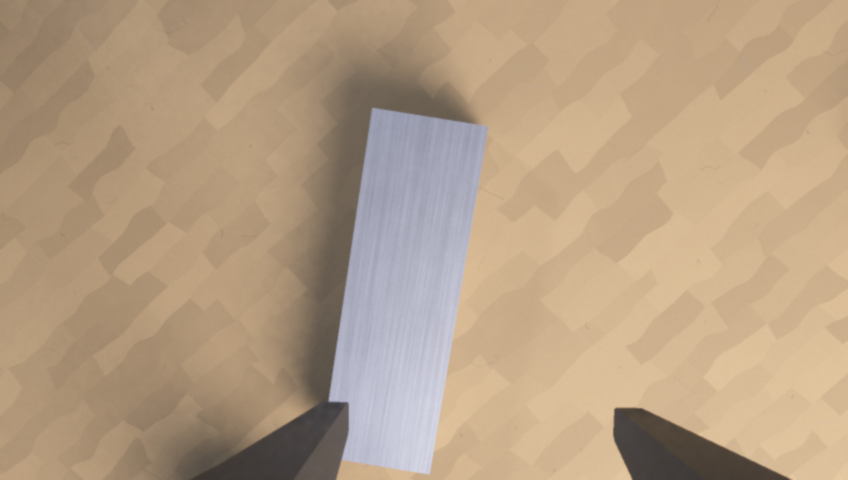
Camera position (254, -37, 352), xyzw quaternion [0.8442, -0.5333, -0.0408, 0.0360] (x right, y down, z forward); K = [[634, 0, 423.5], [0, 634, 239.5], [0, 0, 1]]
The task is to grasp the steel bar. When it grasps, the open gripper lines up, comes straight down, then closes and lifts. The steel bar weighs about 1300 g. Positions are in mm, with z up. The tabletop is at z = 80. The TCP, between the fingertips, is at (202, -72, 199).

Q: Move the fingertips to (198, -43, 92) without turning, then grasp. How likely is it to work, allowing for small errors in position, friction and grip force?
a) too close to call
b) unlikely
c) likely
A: a

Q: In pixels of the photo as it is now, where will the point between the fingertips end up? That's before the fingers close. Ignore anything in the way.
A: (398, 299)

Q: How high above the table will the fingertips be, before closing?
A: 12 mm

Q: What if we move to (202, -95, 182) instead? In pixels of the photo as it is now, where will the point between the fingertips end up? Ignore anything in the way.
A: (552, 431)

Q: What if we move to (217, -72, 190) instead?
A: (502, 358)

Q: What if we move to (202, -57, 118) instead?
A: (432, 319)
